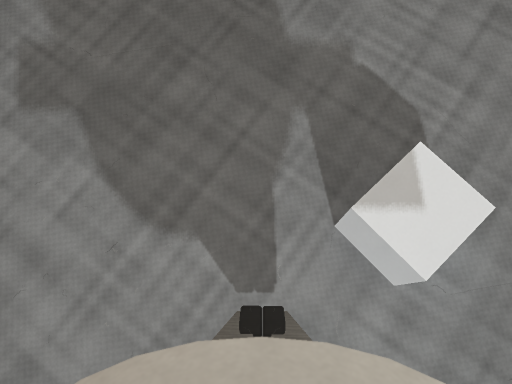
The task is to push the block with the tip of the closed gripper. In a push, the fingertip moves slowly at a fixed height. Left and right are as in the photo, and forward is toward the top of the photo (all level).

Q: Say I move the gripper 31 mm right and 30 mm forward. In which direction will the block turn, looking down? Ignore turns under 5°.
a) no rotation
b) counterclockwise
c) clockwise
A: c

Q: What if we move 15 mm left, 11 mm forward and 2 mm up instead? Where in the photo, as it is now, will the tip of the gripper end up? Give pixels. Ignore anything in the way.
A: (213, 279)
